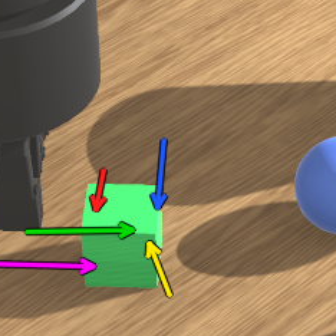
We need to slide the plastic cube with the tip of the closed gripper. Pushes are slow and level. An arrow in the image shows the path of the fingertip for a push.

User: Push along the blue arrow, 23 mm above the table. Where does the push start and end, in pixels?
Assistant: From [163, 140] to [157, 207]

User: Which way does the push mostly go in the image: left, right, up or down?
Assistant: down

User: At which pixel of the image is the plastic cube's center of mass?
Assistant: [122, 235]

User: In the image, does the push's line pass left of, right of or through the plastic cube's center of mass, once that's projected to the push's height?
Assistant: Right of it

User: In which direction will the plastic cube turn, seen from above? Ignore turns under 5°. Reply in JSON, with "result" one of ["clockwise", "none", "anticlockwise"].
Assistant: {"result": "clockwise"}
